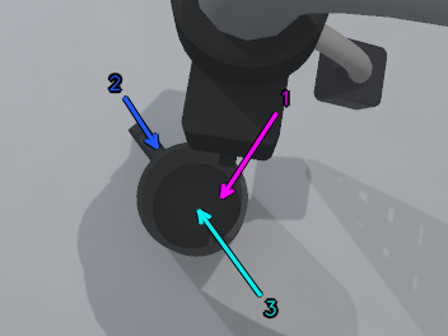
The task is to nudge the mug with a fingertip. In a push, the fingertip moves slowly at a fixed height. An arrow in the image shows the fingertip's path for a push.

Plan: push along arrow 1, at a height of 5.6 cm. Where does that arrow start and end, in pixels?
From (275, 114) to (222, 196)

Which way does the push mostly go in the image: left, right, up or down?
down

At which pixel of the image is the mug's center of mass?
(189, 196)

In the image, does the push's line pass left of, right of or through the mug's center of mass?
Right of it

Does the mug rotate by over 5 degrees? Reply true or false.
true
